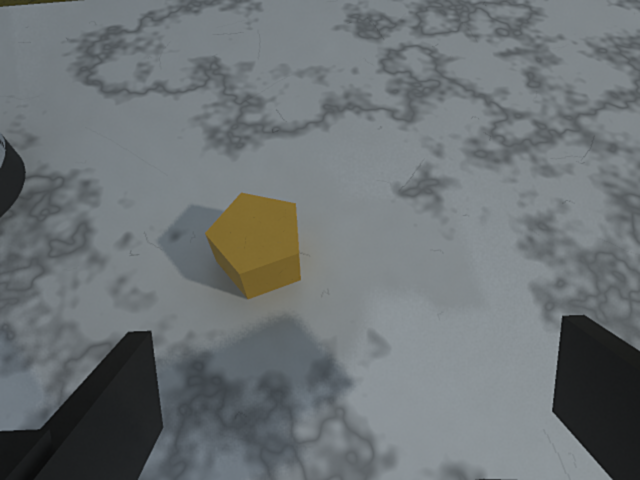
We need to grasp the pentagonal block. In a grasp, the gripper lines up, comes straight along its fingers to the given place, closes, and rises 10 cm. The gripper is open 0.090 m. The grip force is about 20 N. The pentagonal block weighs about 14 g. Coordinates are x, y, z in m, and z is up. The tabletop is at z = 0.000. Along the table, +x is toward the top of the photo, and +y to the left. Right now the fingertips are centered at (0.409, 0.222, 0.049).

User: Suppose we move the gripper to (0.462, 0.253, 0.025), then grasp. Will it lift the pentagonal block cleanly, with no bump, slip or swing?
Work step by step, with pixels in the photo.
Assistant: Open fingertips: (117, 236) and (385, 228)
Their height above the table: 0.025 m
Way in: clear.
The fingers overlap it by 0.006 m from their tips.
They meet a corner or a slope.
That's too steep for friction to hold.
Answer: No

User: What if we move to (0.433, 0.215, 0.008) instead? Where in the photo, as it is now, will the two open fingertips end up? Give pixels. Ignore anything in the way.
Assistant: (230, 338) and (499, 328)

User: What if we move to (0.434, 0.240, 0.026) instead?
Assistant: (138, 314) and (437, 303)
